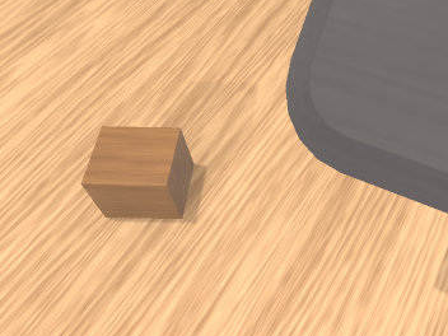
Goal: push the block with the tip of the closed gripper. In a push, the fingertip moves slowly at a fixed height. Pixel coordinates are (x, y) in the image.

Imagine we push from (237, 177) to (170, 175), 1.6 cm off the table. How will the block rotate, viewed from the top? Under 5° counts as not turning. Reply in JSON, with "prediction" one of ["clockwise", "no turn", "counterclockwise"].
{"prediction": "no turn"}

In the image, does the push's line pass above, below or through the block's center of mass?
Through it
